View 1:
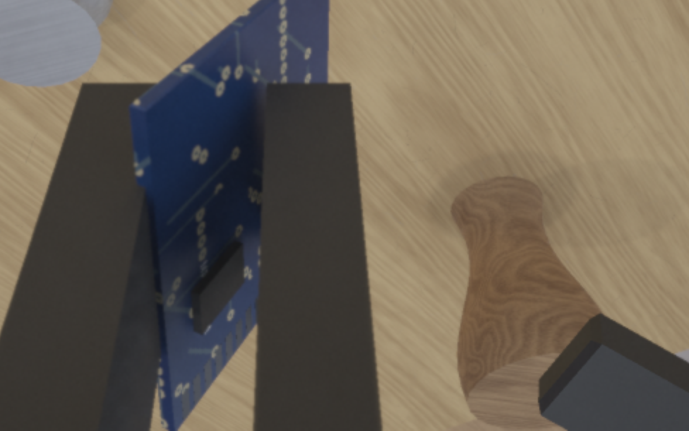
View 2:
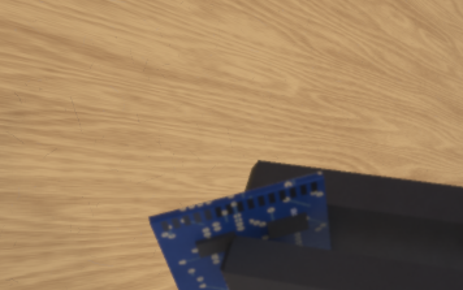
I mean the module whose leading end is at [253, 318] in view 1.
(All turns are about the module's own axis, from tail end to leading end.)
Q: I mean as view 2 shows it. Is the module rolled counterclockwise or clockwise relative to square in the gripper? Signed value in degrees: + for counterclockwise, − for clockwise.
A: +28
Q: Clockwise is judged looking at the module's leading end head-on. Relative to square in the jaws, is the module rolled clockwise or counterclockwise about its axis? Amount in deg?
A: 28° counterclockwise
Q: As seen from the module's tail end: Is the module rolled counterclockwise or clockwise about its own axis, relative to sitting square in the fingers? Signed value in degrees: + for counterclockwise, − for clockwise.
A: -28
